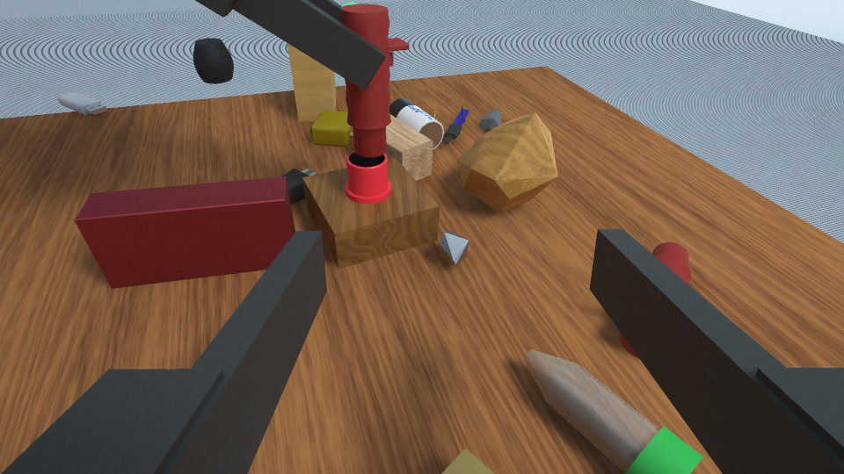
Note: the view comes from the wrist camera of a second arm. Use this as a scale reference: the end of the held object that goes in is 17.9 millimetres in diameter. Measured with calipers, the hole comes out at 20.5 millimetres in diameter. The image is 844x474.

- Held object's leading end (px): (370, 150)
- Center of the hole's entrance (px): (366, 157)
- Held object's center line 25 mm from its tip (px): (368, 107)
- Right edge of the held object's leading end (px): (385, 150)
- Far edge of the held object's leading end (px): (370, 144)
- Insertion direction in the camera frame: [-0.03, 0.78, 0.62]
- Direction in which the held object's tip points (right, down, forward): [-0.03, 0.80, 0.59]
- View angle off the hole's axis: 61 degrees
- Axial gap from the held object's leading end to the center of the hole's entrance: 4.4 mm
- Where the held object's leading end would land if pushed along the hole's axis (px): (370, 157)
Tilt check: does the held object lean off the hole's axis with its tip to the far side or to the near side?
Near side
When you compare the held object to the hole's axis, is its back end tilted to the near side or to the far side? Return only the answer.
Far side
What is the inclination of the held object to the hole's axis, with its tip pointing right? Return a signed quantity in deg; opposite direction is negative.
0
